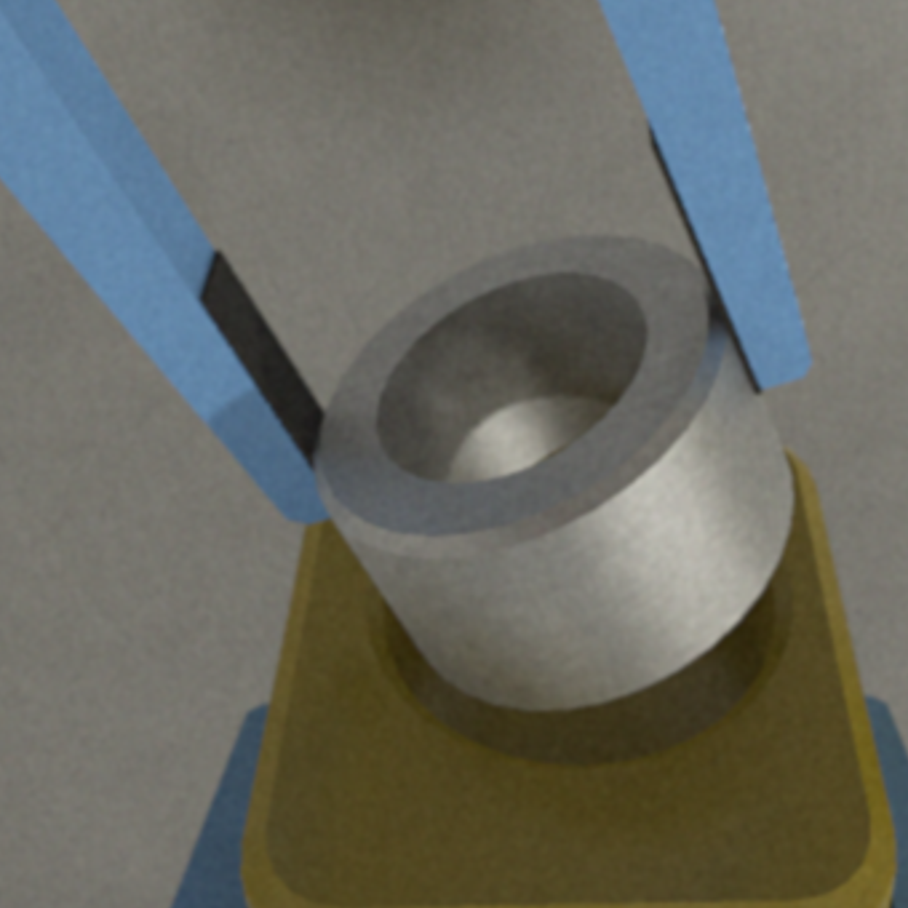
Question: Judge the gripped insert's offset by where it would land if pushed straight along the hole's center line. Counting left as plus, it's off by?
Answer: -1 mm

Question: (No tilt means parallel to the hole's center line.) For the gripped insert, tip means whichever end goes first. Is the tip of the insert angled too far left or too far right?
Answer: Too far right

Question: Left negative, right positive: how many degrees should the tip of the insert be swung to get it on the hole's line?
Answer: -21°

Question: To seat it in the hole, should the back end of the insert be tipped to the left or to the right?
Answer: right

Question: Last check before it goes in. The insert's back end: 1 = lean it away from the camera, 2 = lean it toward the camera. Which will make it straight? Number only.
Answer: 1

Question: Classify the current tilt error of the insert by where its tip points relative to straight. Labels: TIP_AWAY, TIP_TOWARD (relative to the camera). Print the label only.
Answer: TIP_AWAY

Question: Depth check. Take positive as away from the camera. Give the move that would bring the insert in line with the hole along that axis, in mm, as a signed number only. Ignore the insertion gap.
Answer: +2

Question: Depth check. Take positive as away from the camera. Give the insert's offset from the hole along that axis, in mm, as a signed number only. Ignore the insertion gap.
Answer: -2

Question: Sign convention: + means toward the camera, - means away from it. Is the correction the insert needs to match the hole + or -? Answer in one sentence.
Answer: The correction is -.
